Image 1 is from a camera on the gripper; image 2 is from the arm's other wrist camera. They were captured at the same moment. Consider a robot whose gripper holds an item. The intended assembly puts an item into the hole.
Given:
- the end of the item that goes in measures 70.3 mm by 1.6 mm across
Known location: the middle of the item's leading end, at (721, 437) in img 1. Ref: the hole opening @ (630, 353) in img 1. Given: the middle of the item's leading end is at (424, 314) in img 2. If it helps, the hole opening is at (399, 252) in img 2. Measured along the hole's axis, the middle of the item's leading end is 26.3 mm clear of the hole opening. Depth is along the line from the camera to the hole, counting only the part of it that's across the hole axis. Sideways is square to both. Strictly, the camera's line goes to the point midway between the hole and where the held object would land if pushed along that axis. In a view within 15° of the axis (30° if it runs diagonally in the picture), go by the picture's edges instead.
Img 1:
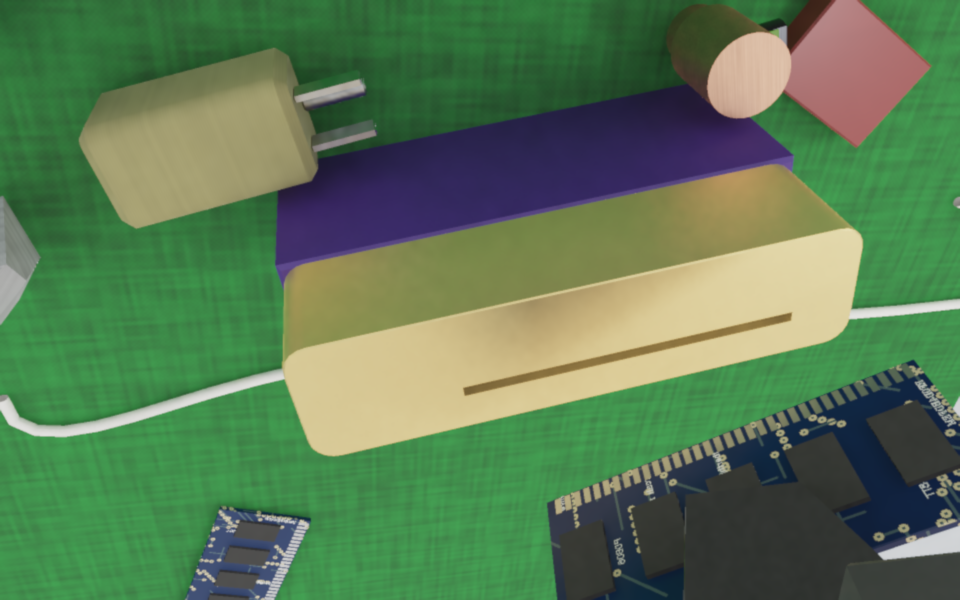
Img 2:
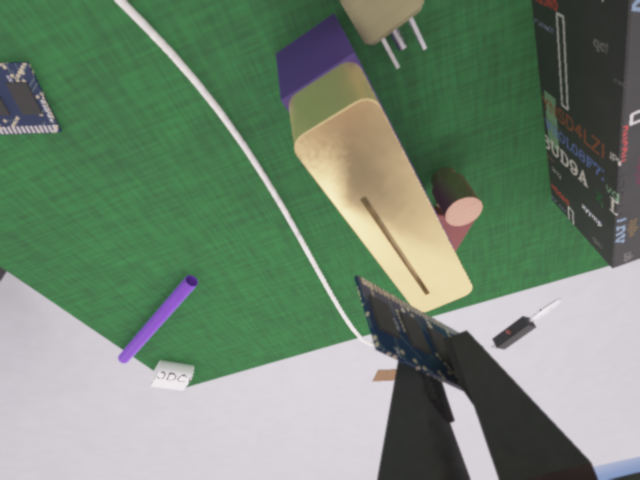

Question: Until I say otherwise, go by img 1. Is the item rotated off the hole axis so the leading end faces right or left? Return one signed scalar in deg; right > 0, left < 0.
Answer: +6.9
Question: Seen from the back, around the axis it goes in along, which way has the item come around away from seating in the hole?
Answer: Counterclockwise
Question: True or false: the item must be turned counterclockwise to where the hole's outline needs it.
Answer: False
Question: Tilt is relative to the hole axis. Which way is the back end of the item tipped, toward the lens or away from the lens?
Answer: Toward the lens
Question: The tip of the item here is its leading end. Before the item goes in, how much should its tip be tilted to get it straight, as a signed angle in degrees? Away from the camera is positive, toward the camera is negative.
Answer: -8.6°
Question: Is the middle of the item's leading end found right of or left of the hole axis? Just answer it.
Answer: right
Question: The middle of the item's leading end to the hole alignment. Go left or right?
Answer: left
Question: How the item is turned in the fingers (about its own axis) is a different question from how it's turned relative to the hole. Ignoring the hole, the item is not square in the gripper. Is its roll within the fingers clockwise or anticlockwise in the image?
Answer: Anticlockwise
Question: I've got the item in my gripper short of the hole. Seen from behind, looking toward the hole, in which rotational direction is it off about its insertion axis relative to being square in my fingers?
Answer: Counter-clockwise
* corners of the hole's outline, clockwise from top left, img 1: (465, 386), (789, 312), (788, 321), (467, 395)
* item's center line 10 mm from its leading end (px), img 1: (736, 476)
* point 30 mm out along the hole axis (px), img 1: (687, 459)
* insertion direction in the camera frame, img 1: [-0.19, -0.57, 0.80]
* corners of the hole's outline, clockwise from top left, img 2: (360, 200), (366, 197), (429, 292), (425, 294)
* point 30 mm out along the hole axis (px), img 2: (421, 312)
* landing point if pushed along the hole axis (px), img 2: (405, 263)
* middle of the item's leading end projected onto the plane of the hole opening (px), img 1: (667, 347)
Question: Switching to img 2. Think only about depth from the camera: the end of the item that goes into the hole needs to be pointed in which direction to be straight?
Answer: Toward the camera
